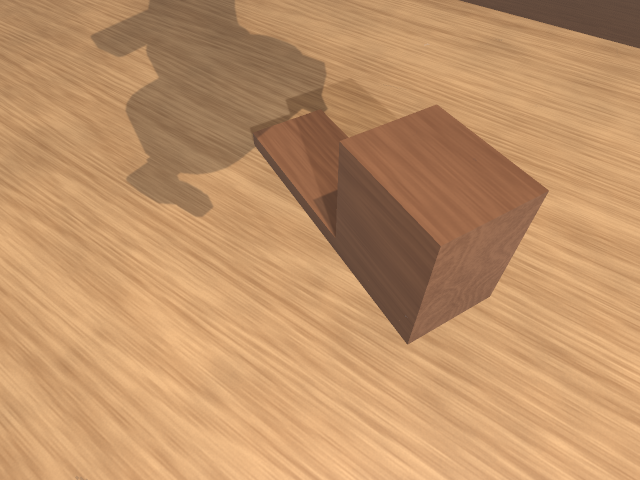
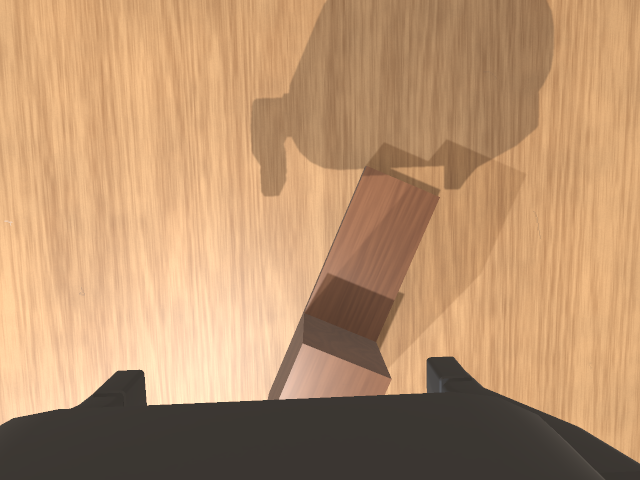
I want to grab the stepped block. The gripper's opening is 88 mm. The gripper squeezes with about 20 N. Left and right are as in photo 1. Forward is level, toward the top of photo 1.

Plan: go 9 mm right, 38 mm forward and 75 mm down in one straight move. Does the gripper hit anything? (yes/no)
no
